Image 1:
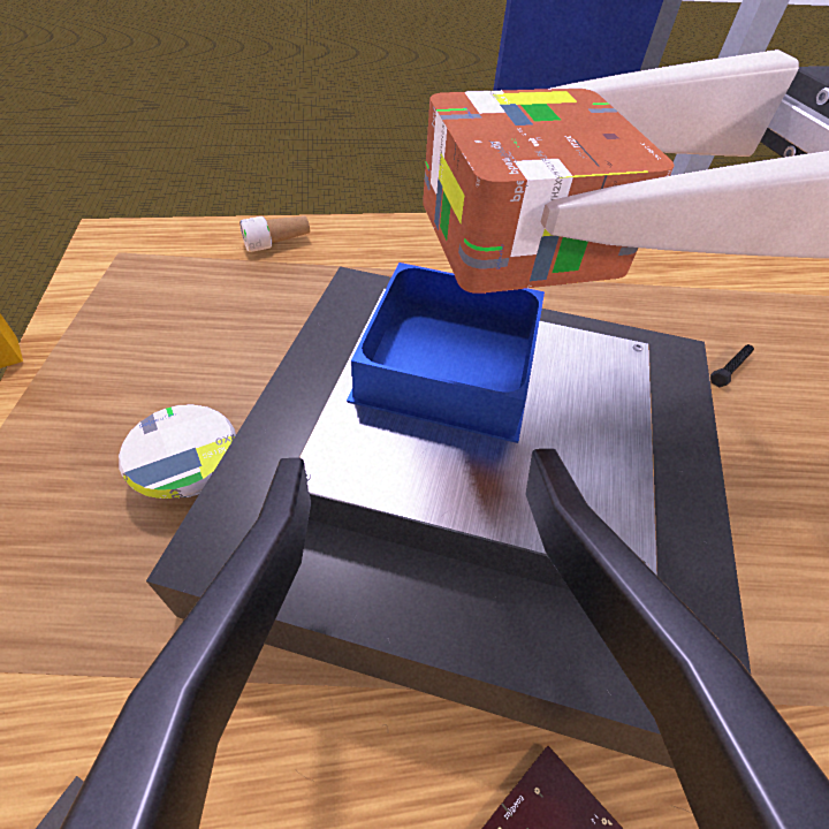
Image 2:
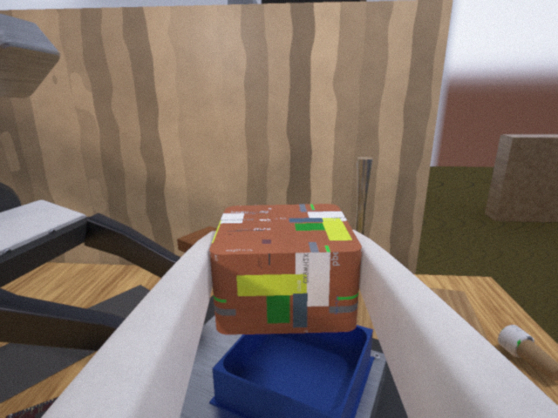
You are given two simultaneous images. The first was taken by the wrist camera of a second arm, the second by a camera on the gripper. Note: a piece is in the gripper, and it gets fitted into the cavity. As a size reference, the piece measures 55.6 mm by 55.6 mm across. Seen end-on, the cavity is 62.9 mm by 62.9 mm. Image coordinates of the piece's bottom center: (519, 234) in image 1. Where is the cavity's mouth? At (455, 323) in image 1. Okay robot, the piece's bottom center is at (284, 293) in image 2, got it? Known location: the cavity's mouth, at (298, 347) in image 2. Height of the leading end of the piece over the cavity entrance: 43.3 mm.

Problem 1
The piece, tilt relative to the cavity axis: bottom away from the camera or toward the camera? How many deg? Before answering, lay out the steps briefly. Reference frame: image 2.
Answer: Bottom at (284, 293)
30 mm back along its center line: (283, 232)
If it were straight, that would be at (284, 233)
The difference has a component of 0.1 px away from the camera
At about 0.9 px/mm, that's 0.1 / 0.9 = 0.1 mm
Its back end leans asin(0.1 / 30) = 0° that way
Answer: 0°

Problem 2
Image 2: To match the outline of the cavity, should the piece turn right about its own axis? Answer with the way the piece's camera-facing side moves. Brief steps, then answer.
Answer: Across its bottom, its midline runs from (223, 295) to (344, 292)
Matched to the cavity, that would run from (233, 280) to (343, 308)
So it's rolled about 28° right
Answer: No

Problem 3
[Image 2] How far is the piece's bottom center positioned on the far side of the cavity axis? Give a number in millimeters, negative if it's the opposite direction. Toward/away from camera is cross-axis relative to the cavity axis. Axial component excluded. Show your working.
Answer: Image 2: bottom at (284, 293), cavity at (298, 347)
Image 1: bottom at (519, 234), cavity at (455, 323)
Let g be the gap along the axis, d the offset away from image 2's camera, and s the offset to the right in image 2
s ≈ -7.3 mm
In image 2 it looks 22.7 mm out along the axis: 0.76 g + 0.65 d + 0.02 s = 22.7
In image 1 it looks 17.0 mm across the axis (right is positive): -0.95 d - 0.3 s = 17.0
Solving: g = 43.4 mm, d = -15.6 mm
Answer: -15.6
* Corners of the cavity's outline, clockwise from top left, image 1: (401, 264), (541, 293), (522, 396), (355, 358)
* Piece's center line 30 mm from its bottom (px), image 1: (540, 142)
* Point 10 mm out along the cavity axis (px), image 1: (458, 303)
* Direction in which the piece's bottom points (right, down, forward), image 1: [-0.05, 0.63, 0.78]
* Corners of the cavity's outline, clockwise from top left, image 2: (273, 302), (370, 330), (337, 417), (216, 367)
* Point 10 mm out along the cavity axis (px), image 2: (298, 332)
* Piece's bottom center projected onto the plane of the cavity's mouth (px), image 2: (284, 368)
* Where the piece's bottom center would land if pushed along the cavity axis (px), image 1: (497, 332)
